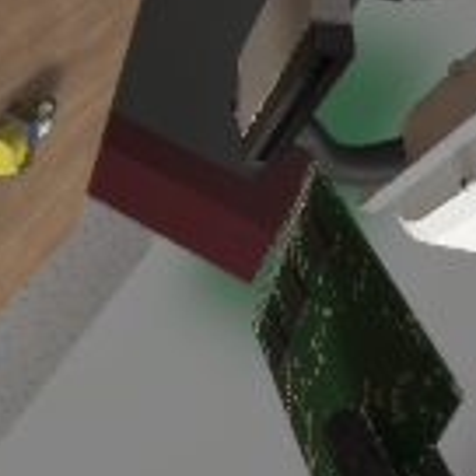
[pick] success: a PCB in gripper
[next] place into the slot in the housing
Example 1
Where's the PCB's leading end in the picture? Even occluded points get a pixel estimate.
x=282, y=247

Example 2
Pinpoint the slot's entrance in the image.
x=291, y=117

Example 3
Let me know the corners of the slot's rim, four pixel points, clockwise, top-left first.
x=322, y=58, x=338, y=59, x=266, y=163, x=254, y=162

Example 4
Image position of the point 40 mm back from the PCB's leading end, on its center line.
x=347, y=382

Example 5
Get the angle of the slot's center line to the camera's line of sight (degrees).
60 degrees

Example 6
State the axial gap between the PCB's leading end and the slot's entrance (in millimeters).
30 mm

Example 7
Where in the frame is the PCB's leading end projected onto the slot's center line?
x=299, y=234

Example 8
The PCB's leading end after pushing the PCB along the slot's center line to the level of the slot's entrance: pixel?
x=276, y=133

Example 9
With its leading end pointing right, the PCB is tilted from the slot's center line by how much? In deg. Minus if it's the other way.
-15

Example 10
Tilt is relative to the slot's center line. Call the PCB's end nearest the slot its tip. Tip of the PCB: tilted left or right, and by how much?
Left by 15°

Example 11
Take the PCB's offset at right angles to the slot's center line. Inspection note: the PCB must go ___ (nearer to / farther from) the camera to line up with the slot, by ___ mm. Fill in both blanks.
Nearer to, 8 mm

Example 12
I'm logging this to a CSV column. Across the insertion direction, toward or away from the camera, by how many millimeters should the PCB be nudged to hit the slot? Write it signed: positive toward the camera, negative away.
8

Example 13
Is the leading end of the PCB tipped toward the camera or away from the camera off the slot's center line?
away

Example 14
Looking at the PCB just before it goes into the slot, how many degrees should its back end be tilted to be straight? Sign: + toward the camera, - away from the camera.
-28°

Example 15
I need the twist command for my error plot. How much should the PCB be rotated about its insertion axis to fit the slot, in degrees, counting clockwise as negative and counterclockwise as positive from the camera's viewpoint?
4°

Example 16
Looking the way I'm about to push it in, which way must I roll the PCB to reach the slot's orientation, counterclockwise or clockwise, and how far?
Counterclockwise, 4°.

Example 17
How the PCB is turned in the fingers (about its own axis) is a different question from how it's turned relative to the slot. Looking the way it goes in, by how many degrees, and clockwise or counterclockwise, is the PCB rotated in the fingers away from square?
It's rotated 9° clockwise away from square.

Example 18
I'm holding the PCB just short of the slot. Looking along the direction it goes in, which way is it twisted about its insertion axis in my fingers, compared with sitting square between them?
Clockwise

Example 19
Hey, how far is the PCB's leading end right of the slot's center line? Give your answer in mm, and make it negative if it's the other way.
-4

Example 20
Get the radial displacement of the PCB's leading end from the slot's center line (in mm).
8 mm
